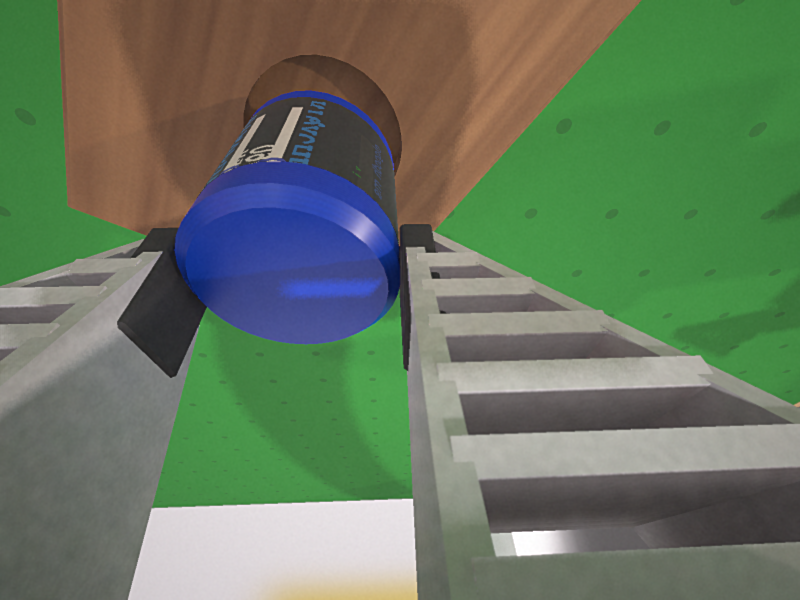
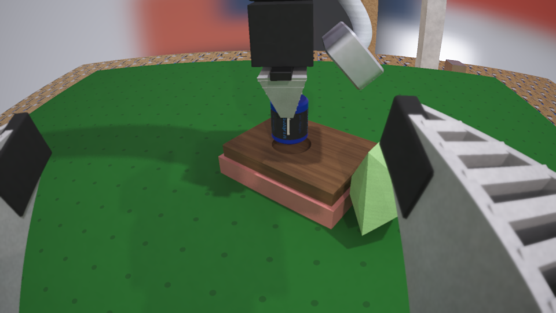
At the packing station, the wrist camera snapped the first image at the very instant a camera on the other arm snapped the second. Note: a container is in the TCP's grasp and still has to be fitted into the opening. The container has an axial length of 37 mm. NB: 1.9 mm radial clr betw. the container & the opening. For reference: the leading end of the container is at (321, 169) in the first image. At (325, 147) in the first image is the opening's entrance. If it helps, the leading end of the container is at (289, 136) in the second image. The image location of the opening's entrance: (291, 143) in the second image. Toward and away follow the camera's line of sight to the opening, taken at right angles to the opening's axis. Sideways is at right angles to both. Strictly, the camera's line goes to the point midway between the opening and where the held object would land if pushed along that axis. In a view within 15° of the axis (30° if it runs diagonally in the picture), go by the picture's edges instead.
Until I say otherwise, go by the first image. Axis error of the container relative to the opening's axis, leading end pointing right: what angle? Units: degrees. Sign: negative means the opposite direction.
-0.2
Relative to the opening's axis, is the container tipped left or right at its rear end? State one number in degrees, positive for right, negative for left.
0.2
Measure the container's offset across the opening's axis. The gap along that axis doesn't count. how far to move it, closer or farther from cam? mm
closer, 1.7 mm
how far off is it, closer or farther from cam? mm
farther, 1.7 mm
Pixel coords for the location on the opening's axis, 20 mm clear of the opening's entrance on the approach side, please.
(313, 192)
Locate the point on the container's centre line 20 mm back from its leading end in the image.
(308, 221)
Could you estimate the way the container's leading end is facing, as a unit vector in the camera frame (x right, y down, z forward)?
[-0.04, -0.74, 0.68]
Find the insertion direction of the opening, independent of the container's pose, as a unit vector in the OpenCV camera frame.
[-0.04, -0.74, 0.68]
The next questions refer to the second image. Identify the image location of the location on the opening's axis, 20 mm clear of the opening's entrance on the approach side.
(291, 124)
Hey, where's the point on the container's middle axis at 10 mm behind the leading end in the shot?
(289, 126)
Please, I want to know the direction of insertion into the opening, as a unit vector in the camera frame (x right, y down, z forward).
[0.03, 0.84, 0.55]
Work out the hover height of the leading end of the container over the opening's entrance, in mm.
7.4
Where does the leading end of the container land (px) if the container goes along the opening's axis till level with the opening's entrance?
(289, 143)
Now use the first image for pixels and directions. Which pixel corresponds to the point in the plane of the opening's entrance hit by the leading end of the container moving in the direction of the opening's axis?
(324, 154)
